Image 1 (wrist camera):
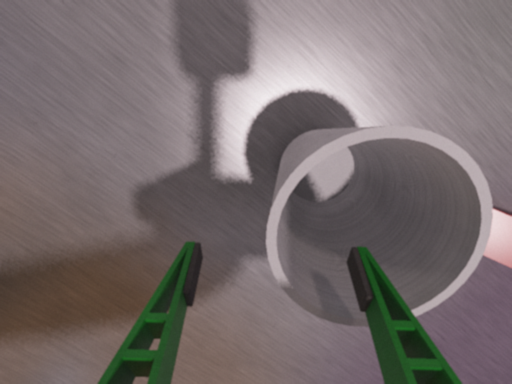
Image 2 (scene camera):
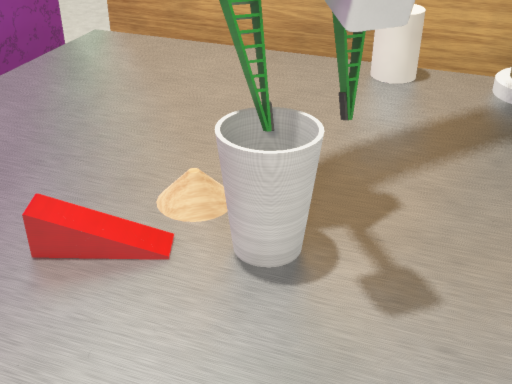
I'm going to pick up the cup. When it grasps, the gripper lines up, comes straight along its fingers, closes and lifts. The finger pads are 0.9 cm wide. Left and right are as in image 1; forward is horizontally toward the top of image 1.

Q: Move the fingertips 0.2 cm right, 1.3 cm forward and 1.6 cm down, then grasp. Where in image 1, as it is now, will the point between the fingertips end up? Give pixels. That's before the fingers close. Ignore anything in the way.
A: [279, 204]

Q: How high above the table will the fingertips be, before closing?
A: 7.6 cm

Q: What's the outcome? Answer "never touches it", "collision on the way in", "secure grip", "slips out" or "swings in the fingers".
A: secure grip
